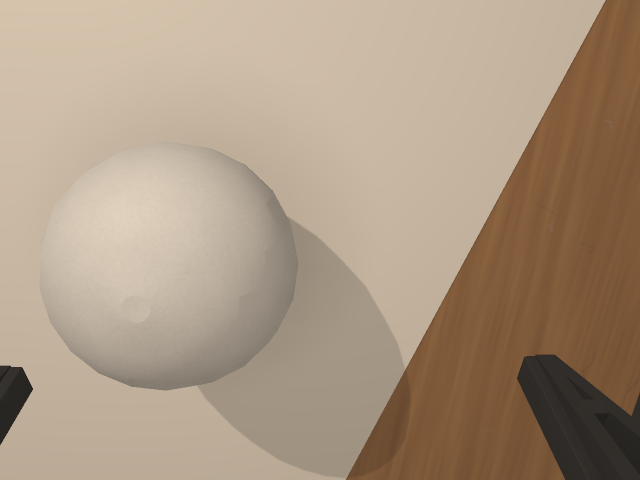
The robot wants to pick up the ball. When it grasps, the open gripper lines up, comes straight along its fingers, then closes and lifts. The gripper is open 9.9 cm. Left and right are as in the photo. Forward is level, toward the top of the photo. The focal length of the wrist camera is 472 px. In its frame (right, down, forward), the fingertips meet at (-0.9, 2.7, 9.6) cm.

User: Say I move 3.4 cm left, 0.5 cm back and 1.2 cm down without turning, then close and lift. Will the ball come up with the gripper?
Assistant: No.

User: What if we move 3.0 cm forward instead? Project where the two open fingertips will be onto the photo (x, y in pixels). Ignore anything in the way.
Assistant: (8, 231) and (533, 224)

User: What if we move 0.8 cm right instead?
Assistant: (68, 376) and (556, 365)

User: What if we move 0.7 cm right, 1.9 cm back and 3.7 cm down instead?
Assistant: (138, 369) and (482, 362)

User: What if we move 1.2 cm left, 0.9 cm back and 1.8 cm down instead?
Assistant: (26, 372) and (437, 364)
